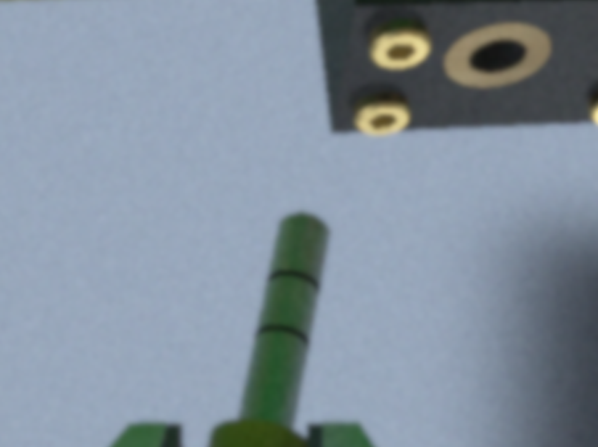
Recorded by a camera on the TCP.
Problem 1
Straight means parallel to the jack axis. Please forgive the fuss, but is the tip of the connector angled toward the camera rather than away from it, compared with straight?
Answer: No

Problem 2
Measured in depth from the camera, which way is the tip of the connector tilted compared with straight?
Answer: Away from the camera

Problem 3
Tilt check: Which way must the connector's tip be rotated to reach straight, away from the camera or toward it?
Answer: The tip must be rotated 11° toward the camera.

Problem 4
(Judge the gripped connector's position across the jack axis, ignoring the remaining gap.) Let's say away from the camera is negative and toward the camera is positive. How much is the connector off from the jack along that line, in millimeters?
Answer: -10.4 mm

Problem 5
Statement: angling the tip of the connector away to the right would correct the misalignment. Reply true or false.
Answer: false

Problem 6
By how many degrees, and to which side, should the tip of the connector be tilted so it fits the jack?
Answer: 13° to the left

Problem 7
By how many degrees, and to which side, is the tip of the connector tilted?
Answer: 13° to the right

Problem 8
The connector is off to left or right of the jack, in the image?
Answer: Left

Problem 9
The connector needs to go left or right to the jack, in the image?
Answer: Right
